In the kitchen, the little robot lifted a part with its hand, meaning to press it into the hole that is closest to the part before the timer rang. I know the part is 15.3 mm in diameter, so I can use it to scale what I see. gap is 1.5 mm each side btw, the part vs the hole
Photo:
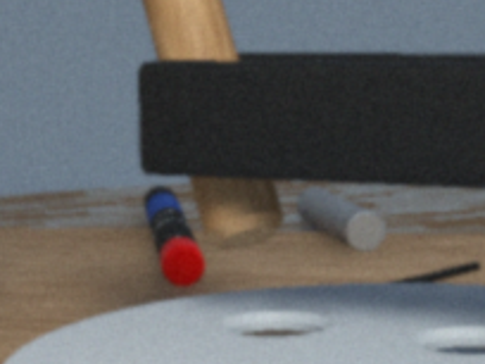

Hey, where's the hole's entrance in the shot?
(275, 323)
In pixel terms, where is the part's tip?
(247, 238)
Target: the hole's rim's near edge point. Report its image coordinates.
(276, 334)
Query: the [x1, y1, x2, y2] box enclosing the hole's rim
[227, 313, 324, 334]
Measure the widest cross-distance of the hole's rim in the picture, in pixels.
97 px
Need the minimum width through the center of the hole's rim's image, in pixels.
21 px
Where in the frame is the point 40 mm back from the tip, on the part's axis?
(195, 49)
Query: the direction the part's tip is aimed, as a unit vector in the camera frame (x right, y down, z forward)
[0.27, 0.90, -0.34]
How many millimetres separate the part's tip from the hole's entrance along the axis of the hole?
15.9 mm
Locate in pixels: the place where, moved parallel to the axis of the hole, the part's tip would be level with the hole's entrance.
(248, 322)
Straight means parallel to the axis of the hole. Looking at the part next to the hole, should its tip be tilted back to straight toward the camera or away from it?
Its tip should be tilted back away from the camera.
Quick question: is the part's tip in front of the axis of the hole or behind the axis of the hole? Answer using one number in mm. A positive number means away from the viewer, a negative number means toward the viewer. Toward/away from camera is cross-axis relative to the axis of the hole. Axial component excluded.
+1.4
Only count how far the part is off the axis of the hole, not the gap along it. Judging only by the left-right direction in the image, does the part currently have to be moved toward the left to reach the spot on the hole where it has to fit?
No
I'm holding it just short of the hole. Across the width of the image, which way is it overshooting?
To the left.
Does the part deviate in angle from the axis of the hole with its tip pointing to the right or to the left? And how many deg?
Right, 14 degrees
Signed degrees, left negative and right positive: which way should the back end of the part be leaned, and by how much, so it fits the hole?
+14°
